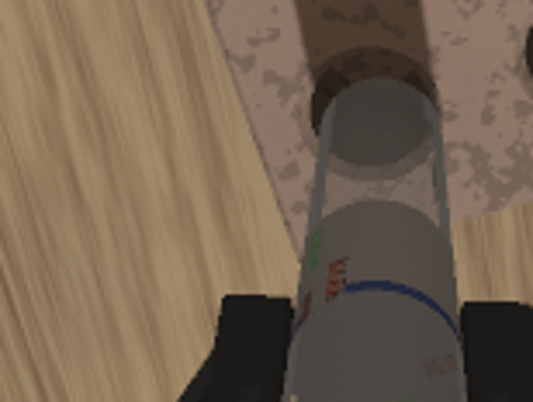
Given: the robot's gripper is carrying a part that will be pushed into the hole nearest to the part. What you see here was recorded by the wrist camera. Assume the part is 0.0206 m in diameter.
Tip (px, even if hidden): (381, 132)
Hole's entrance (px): (370, 115)
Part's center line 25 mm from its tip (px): (379, 202)
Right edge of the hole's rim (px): (431, 117)
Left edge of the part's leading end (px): (326, 130)
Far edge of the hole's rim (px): (368, 172)
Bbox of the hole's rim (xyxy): [308, 58, 431, 171]
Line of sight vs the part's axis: 25 deg
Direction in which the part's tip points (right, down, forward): [0.02, -0.26, 0.97]
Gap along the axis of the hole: 2.4 mm
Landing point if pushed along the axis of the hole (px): (381, 126)

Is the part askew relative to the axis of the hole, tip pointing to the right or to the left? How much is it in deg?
0 deg

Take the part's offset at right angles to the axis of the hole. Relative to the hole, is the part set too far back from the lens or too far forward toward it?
Too far back from the lens, 1.9 mm.

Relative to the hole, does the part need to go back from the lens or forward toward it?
Forward toward the lens, 1.9 mm.

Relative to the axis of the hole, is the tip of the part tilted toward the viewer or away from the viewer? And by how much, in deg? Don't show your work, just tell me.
0 deg
